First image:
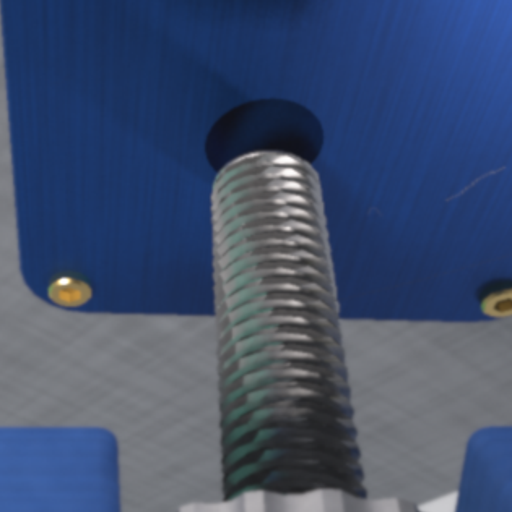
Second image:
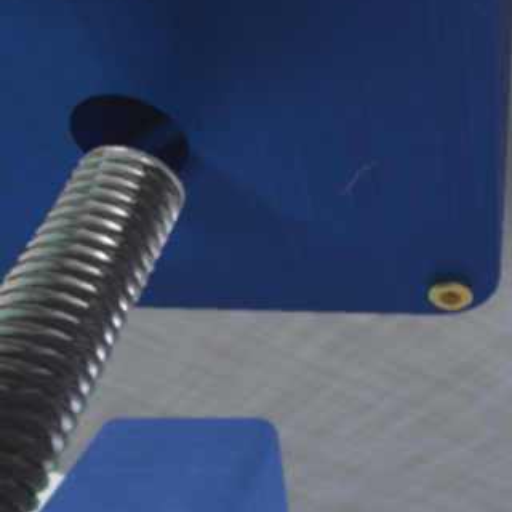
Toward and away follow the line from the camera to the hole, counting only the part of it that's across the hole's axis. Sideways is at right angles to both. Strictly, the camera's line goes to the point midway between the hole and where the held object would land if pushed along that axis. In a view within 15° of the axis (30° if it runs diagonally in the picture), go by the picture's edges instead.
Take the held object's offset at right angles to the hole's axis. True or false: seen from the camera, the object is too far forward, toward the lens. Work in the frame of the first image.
False
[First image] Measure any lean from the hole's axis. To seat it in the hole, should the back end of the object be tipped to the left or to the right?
right
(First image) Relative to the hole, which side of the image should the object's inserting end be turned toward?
Left
